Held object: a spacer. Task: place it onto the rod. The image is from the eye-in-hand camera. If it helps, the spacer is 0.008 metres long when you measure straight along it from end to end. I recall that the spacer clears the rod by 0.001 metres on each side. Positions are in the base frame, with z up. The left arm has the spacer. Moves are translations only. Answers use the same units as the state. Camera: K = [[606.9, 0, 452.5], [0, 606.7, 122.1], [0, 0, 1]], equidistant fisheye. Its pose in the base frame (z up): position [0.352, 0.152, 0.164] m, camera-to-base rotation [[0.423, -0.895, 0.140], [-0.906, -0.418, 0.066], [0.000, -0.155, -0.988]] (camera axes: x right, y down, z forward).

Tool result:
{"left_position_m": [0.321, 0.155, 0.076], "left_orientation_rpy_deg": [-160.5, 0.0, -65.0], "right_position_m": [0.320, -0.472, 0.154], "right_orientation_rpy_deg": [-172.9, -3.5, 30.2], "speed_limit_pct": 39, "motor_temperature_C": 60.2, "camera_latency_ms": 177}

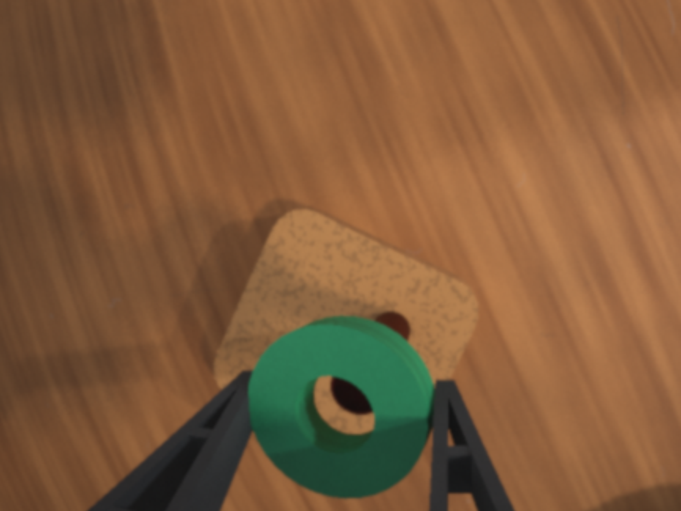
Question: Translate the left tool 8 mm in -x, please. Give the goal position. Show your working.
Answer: Now at [0.321, 0.155, 0.076]
Move by [-0.008, 0.000, 0.000]
x: 0.321 - 0.008 = 0.313
y: 0.155 + 0.000 = 0.155
z: 0.076 + 0.000 = 0.076
Answer: [0.313, 0.155, 0.076]

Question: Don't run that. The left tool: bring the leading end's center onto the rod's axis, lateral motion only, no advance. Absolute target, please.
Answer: [0.320, 0.155, 0.076]
